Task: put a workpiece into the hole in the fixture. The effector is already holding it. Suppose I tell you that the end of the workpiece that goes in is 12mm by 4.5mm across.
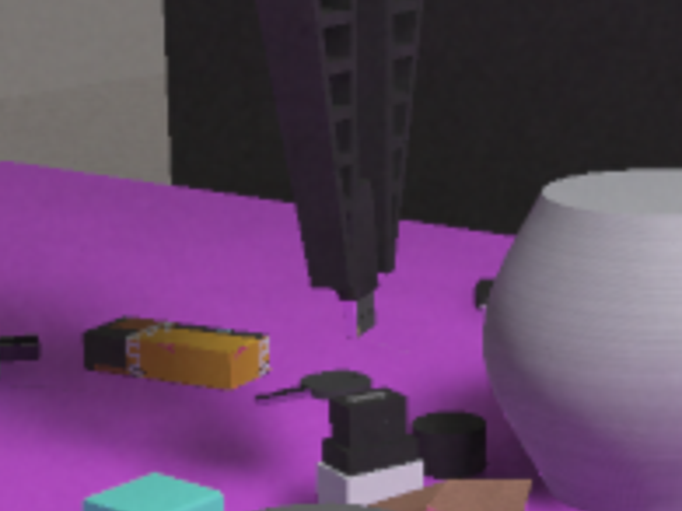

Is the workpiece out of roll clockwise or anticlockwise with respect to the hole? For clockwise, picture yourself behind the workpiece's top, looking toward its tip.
anticlockwise
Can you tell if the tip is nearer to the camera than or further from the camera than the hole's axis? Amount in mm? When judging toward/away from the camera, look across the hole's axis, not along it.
Hard to tell from this view: probably between 0.0 mm and 15.0 mm further. I'd look again from closer, or from another side.
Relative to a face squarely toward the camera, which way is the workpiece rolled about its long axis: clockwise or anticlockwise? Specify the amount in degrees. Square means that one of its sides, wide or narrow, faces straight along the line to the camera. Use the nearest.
Unclear from this view: probably between 60° clockwise and 19° clockwise. I'd look again from closer, or from another side.
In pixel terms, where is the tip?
(360, 331)
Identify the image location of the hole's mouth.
(368, 397)
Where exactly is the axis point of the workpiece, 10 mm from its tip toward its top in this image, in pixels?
(358, 299)
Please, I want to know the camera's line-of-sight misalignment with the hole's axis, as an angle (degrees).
73
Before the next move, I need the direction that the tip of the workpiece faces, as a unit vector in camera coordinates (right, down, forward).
[0.04, 0.97, 0.26]
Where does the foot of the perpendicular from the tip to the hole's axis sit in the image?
(366, 333)
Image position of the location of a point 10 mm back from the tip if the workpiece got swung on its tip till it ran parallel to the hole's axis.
(359, 298)
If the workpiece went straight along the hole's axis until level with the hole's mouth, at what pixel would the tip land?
(362, 394)
